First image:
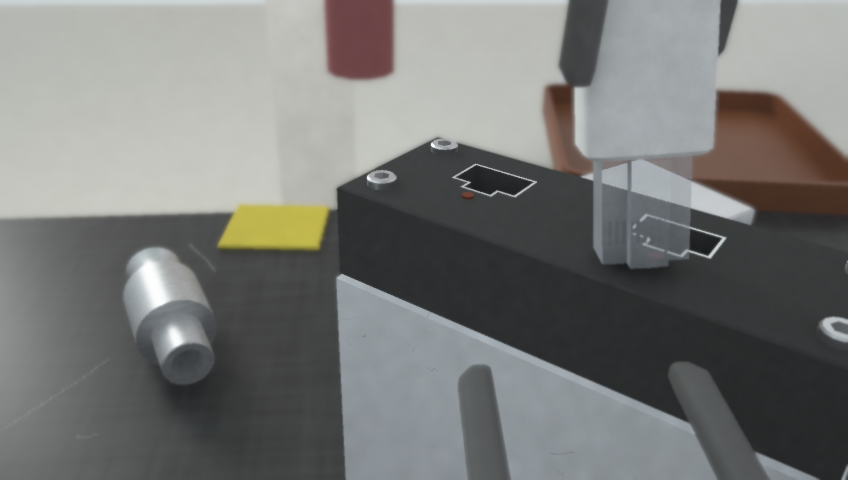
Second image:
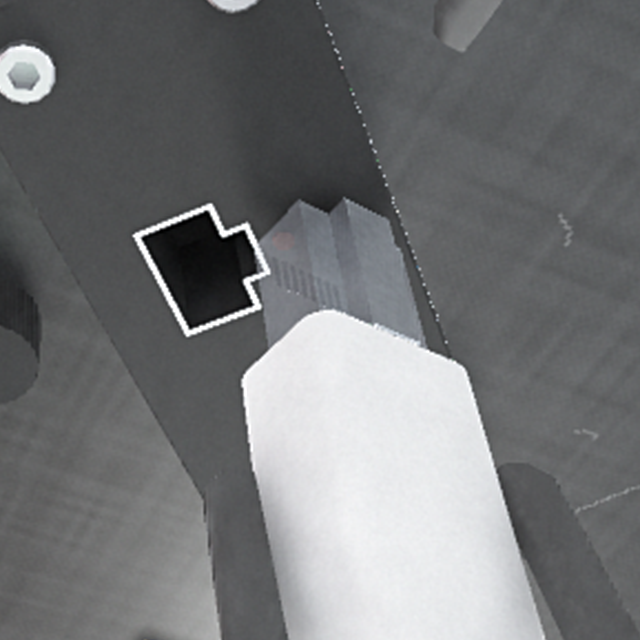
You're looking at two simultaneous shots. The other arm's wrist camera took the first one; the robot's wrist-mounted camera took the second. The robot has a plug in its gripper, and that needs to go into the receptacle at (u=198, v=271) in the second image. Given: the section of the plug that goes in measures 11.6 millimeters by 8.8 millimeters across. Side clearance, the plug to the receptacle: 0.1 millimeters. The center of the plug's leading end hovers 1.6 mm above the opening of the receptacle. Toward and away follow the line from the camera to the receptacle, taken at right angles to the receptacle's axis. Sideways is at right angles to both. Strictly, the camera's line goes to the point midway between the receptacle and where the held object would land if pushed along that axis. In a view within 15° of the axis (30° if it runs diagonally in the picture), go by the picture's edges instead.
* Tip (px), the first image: (639, 254)
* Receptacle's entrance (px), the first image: (676, 235)
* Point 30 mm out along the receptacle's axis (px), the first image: (718, 36)
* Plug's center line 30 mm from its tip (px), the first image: (642, 33)
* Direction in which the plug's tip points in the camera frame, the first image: [0.08, 0.94, 0.32]
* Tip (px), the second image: (327, 245)
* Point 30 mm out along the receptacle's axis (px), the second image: (232, 502)
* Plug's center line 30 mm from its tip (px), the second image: (386, 533)
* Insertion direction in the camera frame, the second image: [-0.03, -0.55, 0.83]
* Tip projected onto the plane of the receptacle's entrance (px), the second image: (323, 236)
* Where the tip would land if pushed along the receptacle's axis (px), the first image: (637, 264)
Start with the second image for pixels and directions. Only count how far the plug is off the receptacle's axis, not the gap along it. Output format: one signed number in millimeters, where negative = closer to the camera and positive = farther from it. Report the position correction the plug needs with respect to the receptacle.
1
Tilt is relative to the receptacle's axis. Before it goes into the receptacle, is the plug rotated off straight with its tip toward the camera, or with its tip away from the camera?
It's rotated with its tip toward the camera.
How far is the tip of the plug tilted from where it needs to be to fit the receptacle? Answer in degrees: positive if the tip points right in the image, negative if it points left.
+3.2°
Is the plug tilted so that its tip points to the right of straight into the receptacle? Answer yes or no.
yes
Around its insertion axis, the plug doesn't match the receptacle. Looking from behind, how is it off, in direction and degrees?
Counter-clockwise by 34.3°
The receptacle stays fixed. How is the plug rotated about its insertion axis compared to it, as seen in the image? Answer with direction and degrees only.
counterclockwise 34.3 degrees
